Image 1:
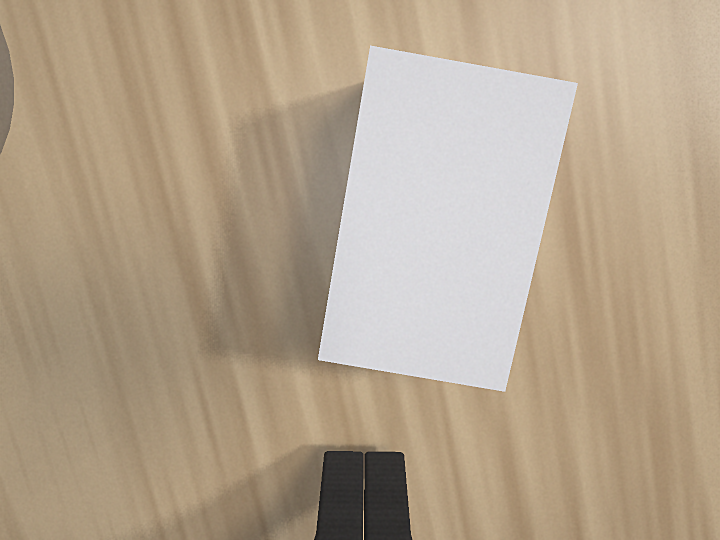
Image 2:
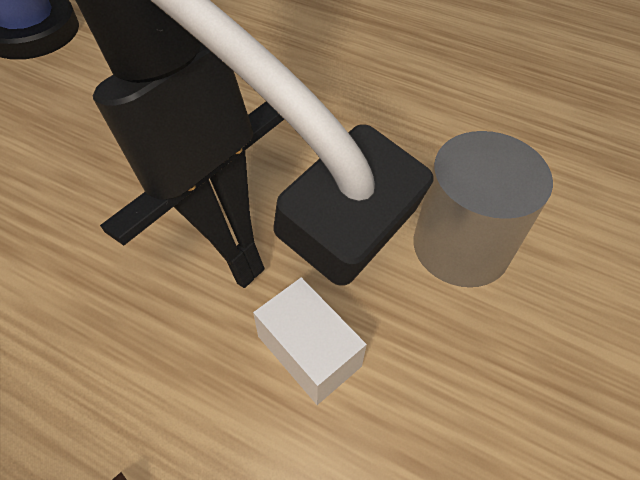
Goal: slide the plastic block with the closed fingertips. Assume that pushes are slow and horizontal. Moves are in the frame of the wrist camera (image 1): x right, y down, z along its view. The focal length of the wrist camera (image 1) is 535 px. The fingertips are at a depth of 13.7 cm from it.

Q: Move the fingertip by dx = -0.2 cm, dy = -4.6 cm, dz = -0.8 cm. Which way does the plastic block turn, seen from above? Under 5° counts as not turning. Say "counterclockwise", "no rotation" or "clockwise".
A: clockwise

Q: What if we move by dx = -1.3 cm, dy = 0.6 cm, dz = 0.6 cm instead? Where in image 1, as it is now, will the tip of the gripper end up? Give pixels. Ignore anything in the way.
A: (315, 478)

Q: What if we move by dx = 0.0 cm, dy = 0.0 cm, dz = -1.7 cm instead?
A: (364, 490)

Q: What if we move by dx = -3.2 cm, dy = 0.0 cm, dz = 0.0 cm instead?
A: (237, 462)
